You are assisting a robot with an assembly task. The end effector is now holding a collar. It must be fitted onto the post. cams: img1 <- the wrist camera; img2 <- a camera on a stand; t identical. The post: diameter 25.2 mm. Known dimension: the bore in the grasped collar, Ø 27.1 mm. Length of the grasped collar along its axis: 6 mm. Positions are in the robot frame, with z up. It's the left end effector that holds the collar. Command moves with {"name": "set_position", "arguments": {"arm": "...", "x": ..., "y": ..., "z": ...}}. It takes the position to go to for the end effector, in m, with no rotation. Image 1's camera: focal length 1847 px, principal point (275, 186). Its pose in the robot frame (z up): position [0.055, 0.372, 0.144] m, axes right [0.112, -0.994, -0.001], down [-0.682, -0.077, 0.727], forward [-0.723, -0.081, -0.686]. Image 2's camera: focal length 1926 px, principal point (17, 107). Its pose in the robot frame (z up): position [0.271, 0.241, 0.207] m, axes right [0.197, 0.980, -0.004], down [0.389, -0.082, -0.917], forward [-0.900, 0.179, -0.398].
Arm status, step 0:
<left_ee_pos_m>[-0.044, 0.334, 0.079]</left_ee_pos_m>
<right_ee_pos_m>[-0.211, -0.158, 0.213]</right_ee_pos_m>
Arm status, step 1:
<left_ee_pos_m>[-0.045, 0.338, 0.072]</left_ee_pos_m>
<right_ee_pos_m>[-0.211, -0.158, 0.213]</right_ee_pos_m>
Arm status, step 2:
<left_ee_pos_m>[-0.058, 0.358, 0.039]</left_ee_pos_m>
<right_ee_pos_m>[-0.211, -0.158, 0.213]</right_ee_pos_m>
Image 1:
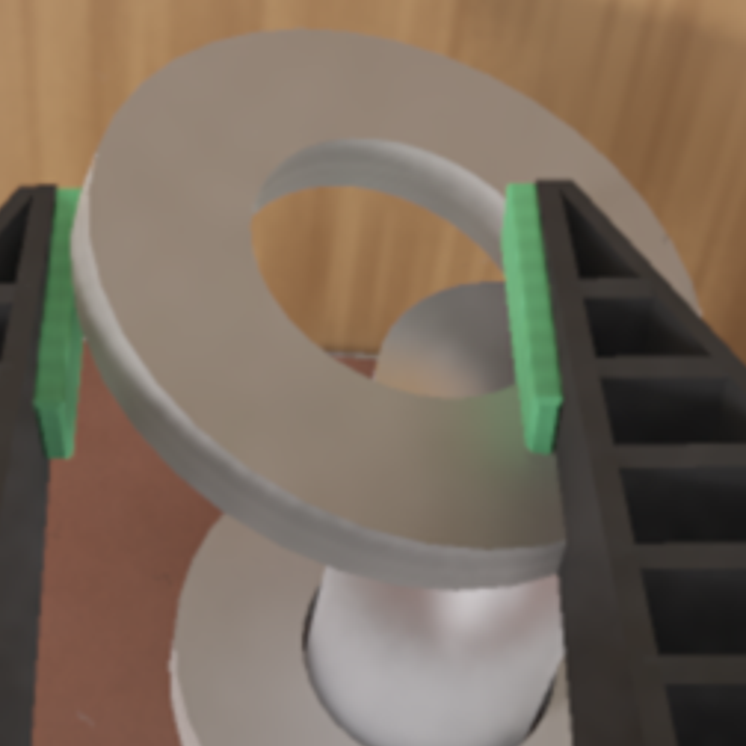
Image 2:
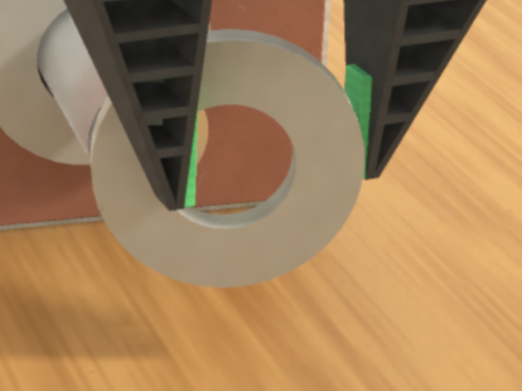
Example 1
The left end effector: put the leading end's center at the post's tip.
{"name": "set_position", "arguments": {"arm": "left", "x": -0.067, "y": 0.345, "z": 0.040}}
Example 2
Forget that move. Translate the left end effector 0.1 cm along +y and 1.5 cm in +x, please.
{"name": "set_position", "arguments": {"arm": "left", "x": -0.043, "y": 0.359, "z": 0.039}}
